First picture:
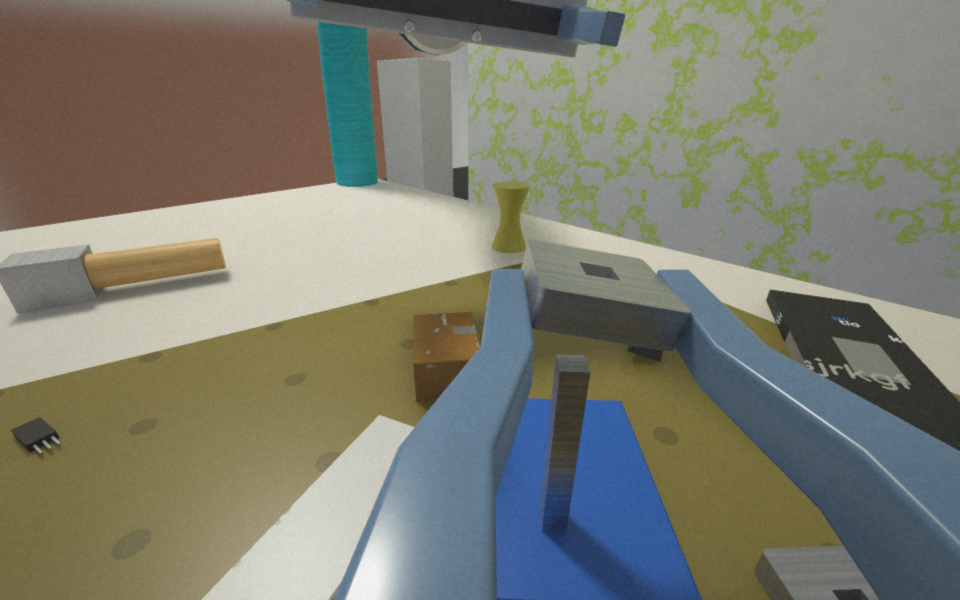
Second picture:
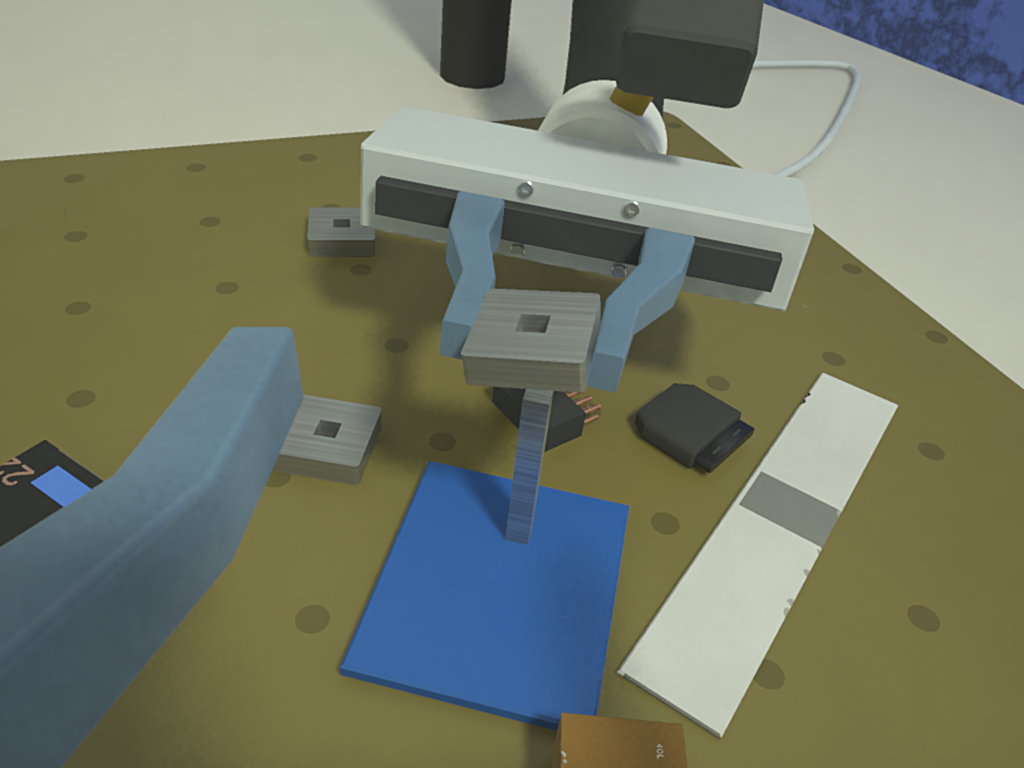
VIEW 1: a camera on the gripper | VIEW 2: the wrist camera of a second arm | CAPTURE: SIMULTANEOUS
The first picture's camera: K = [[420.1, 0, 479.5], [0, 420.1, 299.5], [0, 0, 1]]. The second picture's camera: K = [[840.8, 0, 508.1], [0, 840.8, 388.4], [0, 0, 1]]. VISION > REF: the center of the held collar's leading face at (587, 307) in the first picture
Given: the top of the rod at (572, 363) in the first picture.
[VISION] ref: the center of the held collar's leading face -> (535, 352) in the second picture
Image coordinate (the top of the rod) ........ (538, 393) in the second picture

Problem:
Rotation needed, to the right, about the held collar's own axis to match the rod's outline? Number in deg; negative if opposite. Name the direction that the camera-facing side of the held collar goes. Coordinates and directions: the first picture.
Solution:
-1

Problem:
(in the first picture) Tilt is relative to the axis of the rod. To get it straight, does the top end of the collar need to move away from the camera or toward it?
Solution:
Toward

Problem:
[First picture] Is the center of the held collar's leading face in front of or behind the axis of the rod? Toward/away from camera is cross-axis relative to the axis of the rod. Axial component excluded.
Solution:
Behind

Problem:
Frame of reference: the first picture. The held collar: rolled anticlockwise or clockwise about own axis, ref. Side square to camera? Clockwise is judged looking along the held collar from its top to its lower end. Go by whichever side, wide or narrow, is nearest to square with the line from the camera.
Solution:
Anticlockwise

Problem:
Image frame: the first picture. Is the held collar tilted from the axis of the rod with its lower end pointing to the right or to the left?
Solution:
Left
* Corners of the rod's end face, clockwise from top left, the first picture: (555, 354), (584, 355), (590, 372), (559, 371)
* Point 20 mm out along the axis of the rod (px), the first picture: (582, 287)
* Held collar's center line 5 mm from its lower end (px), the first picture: (593, 287)
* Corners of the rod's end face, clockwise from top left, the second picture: (528, 382), (554, 388), (549, 404), (522, 399)
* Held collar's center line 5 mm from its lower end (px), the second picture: (534, 336)
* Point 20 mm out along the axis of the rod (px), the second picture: (547, 333)
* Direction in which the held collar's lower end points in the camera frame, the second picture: [0.08, 0.78, 0.62]
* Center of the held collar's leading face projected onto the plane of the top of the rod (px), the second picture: (529, 395)
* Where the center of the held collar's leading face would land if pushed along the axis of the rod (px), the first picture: (580, 359)
